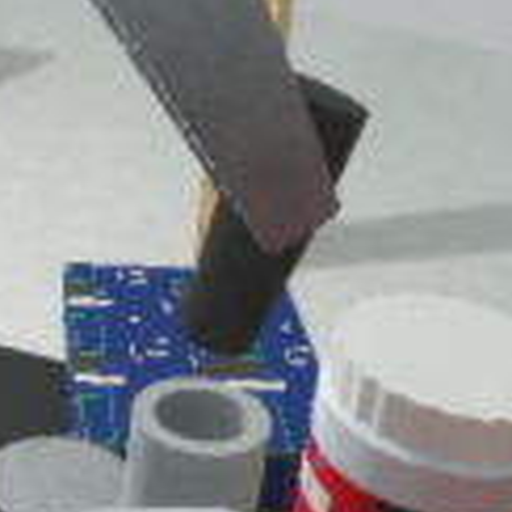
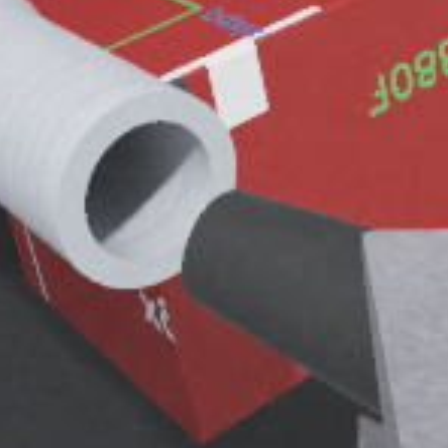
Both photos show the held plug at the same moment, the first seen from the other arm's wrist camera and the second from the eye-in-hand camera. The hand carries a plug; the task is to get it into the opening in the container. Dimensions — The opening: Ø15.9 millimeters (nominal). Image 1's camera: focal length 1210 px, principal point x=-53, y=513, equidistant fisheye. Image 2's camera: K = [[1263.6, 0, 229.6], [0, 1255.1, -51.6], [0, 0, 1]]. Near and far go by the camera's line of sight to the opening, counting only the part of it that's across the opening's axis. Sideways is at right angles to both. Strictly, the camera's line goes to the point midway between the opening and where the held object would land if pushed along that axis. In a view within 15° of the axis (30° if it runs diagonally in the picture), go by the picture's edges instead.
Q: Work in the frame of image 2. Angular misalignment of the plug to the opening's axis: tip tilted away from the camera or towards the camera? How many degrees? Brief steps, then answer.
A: If it were straight, the plug would be seen about 41° from end-on
It's seen about 54° from end-on
Its rear end leans 54 - 41 = 13° away from the camera, so its tip points towards the camera
Answer: towards, 13°

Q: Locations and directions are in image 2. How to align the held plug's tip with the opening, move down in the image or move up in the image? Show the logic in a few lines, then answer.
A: Tip at x=223, y=247, opening at x=150, y=190
Gap along the axis ≈ 14.6 mm
Pushed straight in, it lands at x=149, y=197
Its miss has a component of 5.6 px down in the image
Scale that way ≈ 9.33 px/mm
Offset = 5.6 / 9.33 = 0.6 mm
Answer: up

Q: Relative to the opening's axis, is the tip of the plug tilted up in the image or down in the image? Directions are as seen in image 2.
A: down

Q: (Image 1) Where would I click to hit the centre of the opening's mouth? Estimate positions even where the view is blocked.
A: x=202, y=414

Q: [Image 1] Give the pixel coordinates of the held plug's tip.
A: x=213, y=336

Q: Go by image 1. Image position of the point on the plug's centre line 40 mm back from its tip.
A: x=314, y=98

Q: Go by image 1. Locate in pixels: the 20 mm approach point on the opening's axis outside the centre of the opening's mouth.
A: x=216, y=302

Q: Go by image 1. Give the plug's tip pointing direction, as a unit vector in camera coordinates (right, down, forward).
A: [-0.26, 0.76, 0.59]

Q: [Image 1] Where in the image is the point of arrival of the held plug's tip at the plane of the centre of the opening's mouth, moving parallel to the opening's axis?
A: x=203, y=417
